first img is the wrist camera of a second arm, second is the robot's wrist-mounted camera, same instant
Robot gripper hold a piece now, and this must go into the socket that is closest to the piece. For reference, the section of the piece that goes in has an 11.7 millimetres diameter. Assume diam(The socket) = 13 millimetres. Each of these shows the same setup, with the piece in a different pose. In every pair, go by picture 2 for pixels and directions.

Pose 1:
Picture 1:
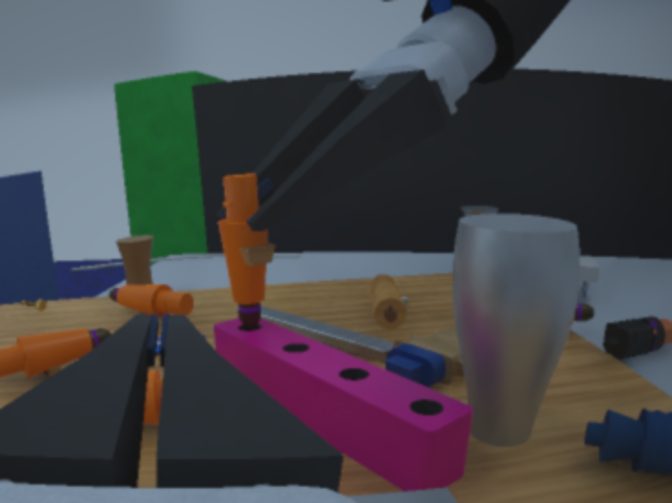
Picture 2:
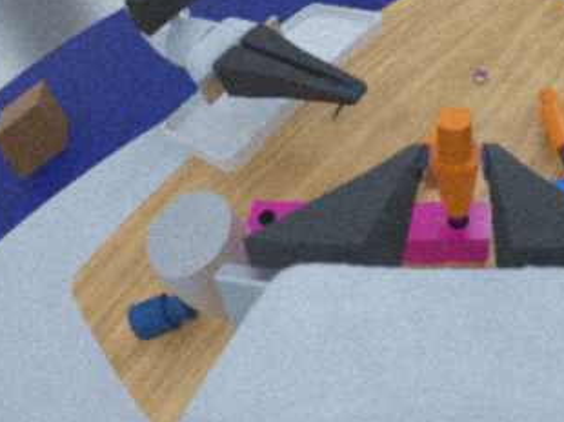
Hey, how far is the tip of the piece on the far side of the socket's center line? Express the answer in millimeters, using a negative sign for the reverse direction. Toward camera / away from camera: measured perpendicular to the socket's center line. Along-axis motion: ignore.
-0.2

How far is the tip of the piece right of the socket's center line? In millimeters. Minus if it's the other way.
-0.5

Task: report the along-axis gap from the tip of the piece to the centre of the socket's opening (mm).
0.5

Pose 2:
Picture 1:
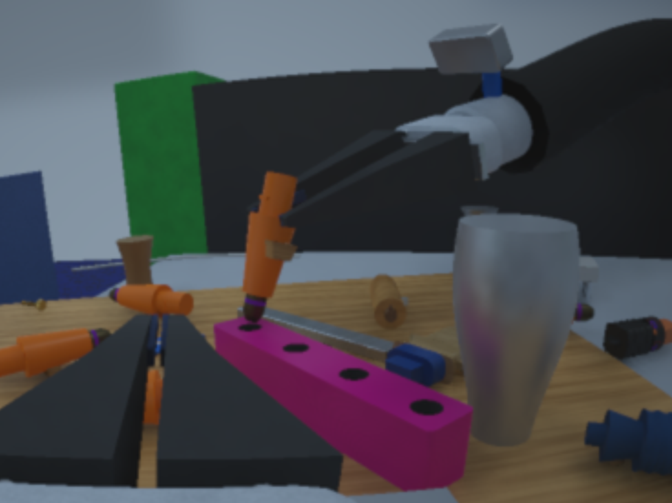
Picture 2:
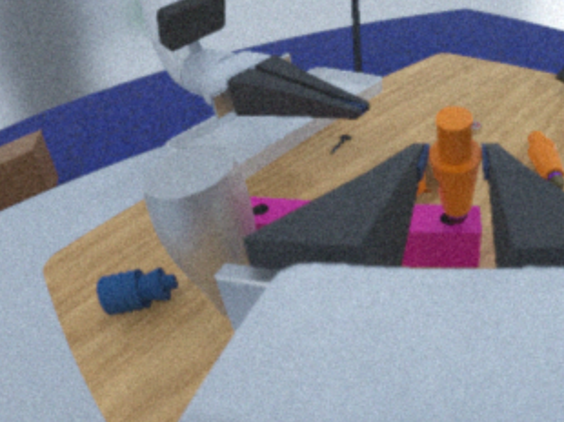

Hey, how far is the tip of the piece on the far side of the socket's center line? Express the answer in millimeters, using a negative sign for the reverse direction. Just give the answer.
-3.5

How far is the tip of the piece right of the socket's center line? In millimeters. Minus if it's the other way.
4.2

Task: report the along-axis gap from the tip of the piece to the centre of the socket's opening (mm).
1.9

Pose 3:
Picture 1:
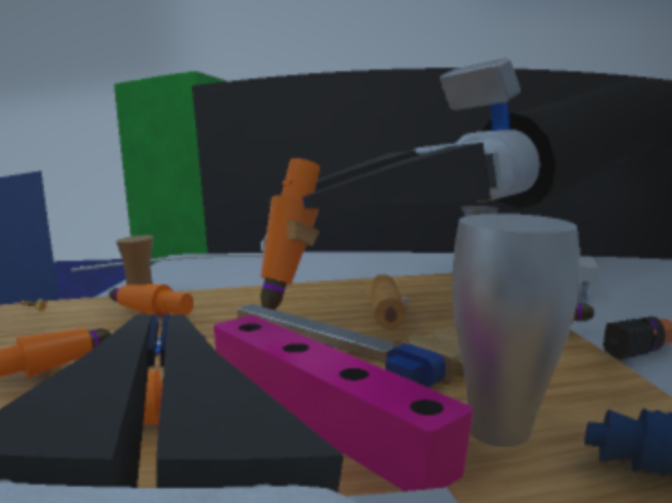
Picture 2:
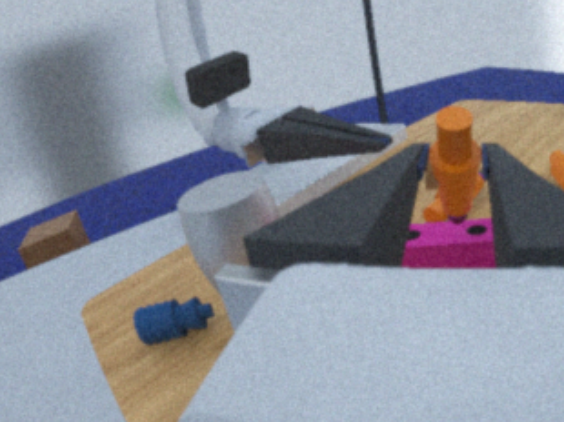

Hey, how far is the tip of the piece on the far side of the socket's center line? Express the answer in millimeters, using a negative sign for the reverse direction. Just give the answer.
-4.7

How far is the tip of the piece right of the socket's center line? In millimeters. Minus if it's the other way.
-10.6

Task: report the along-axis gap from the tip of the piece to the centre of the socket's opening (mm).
11.4
